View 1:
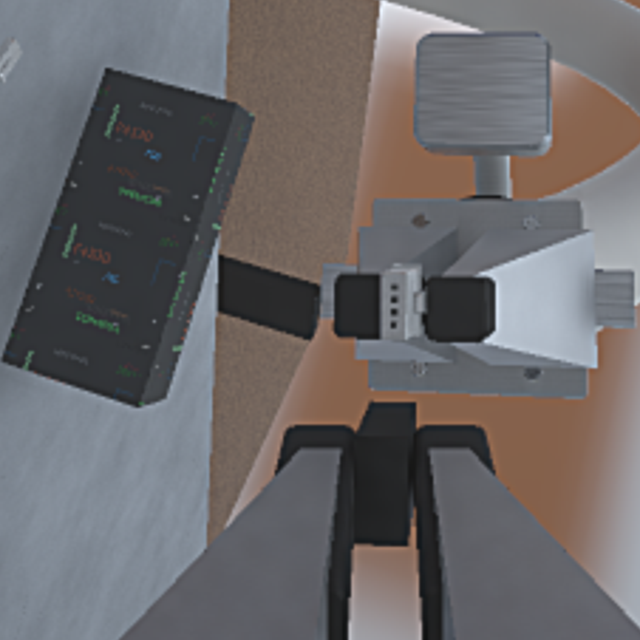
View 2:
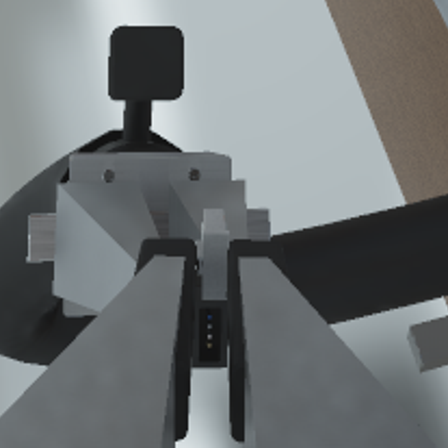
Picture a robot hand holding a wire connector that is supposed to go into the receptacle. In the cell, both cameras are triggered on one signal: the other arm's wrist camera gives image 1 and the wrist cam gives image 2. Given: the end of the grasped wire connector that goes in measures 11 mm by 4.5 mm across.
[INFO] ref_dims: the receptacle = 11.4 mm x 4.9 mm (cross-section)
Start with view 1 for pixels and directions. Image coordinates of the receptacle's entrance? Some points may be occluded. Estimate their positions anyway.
(392, 448)
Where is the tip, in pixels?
(394, 306)
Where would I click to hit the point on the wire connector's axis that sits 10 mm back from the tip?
(401, 302)
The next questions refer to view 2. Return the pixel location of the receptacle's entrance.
(210, 334)
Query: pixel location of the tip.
(213, 234)
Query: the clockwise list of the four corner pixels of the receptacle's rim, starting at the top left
(199, 307), (221, 307), (220, 361), (198, 362)
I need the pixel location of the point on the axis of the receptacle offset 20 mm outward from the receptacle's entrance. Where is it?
(220, 384)
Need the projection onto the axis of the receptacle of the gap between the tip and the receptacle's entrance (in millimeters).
2.1
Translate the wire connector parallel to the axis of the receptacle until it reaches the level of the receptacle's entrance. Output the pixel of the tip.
(212, 231)
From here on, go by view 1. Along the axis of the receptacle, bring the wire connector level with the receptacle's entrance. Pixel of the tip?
(393, 307)
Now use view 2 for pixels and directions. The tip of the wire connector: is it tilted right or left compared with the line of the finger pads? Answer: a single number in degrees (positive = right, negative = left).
-2
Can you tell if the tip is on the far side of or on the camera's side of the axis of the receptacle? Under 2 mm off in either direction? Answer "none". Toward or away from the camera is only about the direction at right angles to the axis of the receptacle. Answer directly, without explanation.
Camera's side
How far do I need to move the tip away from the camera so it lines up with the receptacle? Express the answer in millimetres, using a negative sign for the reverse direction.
20.9
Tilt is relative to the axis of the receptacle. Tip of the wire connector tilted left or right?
Right
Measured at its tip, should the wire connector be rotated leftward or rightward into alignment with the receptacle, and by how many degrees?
Leftward, 4°
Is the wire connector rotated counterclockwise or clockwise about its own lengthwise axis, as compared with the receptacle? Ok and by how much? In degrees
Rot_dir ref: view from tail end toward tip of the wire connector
0°
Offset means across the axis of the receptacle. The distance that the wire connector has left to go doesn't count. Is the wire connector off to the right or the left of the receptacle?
It's off to the right.
